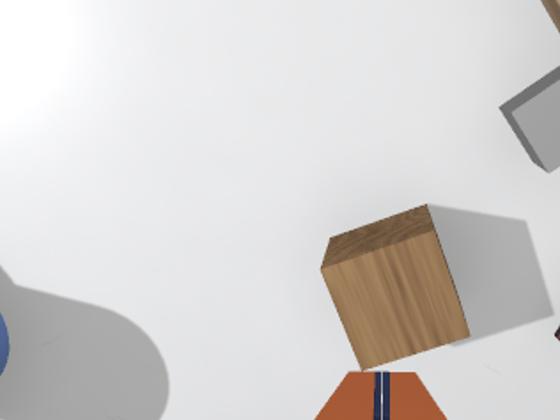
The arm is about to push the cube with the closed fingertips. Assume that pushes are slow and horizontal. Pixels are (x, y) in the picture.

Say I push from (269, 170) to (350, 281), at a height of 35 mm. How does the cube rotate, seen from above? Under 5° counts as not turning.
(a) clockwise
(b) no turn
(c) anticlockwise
c
